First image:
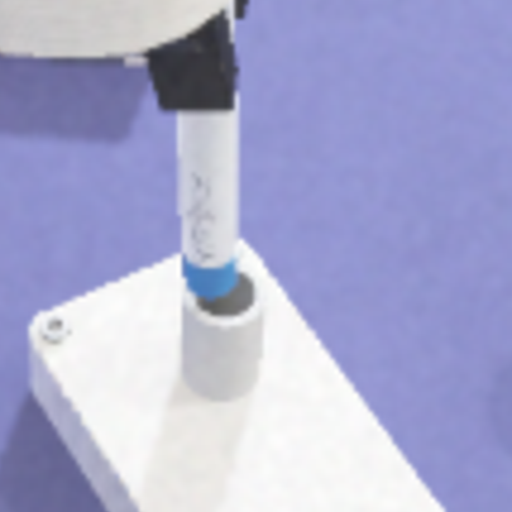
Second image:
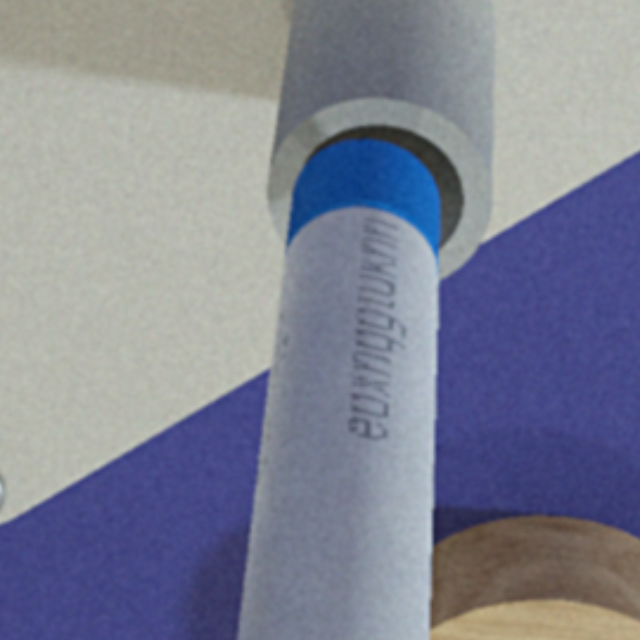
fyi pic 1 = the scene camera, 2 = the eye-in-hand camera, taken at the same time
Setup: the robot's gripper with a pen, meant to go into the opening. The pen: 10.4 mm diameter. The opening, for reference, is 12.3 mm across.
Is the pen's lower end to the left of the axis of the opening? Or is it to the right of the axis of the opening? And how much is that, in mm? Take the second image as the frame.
Left, 1.0 mm

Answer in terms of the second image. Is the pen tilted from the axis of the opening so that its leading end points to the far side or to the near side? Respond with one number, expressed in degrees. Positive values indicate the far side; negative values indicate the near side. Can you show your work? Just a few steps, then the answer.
If it were straight, the pen would be seen about 32° from end-on
It's seen about 30° from end-on
Its back end leans 32 - 30 = 2° to the near side, so its leading end points to the far side
Answer: 2

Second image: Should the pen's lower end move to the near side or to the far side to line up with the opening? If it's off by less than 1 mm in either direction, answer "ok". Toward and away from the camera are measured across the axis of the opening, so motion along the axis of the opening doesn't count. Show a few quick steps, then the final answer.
The second image: leading end at (366, 198), opening at (379, 198)
The first image: leading end at (210, 279), opening at (224, 292)
Let g be the gap along the axis, d the offset away from the second image's camera, and s the offset to the right in the second image
s ≈ -1.0 mm
In the second image it looks 0.1 mm out along the axis: 0.54 g + 0.84 d = 0.1
In the first image it looks 2.2 mm out along the axis: 0.6 g - 0.12 d + 0.79 s = 2.2
Solving: g = 4.4 mm, d = -2.7 mm
Answer: Far side
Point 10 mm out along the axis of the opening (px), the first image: (226, 260)
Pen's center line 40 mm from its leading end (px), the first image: (207, 140)
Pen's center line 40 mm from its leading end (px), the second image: (340, 548)
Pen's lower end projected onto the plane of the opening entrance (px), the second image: (369, 165)
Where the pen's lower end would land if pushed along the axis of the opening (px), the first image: (209, 293)
